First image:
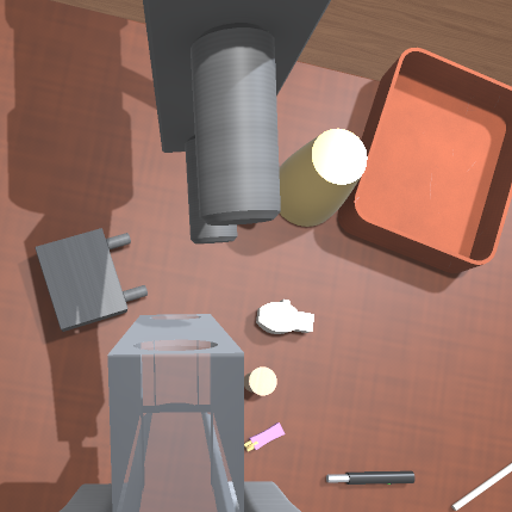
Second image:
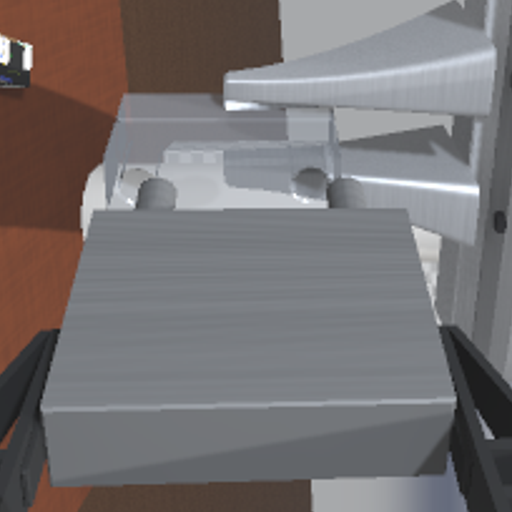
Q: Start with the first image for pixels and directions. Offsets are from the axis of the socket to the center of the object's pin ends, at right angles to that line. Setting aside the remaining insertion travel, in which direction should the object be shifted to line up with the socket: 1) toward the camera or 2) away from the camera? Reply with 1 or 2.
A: 2

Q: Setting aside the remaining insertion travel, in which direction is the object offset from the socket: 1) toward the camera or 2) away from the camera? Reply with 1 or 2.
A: 1

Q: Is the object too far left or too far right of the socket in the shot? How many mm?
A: Right, 6 mm

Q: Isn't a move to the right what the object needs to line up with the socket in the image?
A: No

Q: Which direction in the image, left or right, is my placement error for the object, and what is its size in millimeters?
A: Right, 6 mm

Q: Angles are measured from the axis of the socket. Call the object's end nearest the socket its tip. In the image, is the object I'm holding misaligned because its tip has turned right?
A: Yes

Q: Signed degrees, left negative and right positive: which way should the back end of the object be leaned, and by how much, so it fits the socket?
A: +3°

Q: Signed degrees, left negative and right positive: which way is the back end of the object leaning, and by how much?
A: -3°
